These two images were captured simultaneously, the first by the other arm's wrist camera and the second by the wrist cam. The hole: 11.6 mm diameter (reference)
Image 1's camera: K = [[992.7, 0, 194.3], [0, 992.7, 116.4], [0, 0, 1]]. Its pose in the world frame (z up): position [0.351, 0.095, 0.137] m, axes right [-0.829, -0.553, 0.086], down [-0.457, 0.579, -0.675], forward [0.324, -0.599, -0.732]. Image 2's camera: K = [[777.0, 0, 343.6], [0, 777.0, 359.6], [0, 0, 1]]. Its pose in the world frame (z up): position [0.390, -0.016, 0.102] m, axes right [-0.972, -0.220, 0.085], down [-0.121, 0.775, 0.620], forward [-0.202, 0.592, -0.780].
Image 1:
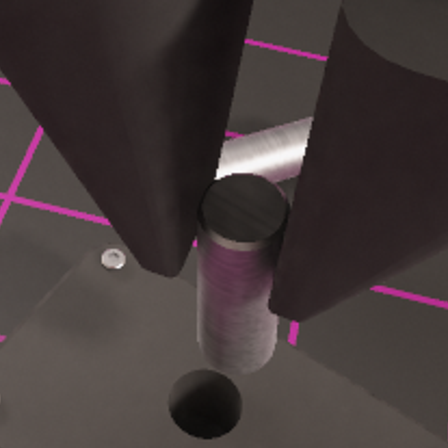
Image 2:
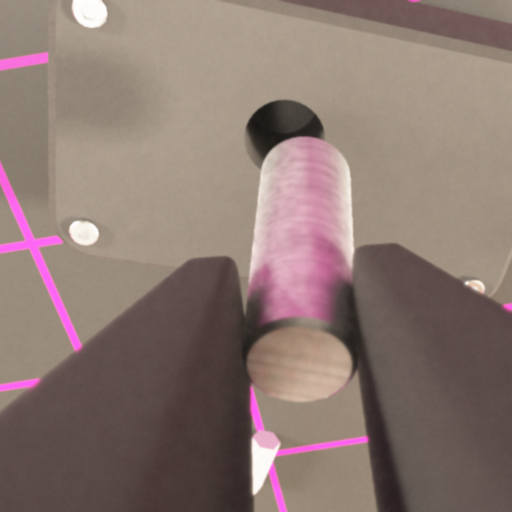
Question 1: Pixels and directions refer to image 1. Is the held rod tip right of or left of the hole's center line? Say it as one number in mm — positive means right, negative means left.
2.6
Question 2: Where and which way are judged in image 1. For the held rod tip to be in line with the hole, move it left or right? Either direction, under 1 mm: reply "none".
Left
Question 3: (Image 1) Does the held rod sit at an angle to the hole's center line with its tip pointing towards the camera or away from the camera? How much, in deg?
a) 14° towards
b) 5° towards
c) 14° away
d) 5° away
d
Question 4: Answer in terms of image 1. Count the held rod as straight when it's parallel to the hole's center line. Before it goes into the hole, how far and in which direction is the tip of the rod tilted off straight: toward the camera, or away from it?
5° away from the camera
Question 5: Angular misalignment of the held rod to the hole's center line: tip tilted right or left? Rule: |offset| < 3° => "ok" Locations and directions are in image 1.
Right
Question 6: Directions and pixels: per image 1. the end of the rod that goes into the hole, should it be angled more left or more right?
left
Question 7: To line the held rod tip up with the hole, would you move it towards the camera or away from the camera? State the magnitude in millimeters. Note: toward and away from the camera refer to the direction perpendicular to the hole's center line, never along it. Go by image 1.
Towards, 2.0 mm
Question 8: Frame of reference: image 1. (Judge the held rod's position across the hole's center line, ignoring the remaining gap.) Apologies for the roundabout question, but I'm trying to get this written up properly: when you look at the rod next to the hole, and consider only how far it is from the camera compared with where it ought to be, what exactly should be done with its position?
Move it closer to the camera
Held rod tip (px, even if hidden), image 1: (236, 341)
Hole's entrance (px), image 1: (205, 403)
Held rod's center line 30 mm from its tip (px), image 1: (242, 227)
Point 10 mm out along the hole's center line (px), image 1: (211, 371)
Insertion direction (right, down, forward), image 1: [-0.09, 0.68, 0.73]
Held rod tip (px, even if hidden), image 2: (305, 174)
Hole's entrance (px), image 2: (284, 139)
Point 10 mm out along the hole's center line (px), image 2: (286, 169)
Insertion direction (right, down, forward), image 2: [-0.09, -0.62, 0.78]
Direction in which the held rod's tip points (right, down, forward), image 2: [-0.02, -0.69, 0.72]
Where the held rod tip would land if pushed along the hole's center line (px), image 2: (300, 123)
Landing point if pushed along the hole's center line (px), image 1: (224, 395)
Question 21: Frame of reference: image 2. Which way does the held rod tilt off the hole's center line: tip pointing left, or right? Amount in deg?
Right, 4°
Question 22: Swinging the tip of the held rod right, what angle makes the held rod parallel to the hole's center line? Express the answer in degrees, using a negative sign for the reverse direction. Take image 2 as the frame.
-4
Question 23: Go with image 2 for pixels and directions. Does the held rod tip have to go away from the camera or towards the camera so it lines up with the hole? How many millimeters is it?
Away, 2.2 mm
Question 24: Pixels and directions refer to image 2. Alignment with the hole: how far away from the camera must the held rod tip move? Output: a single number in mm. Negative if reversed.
2.2
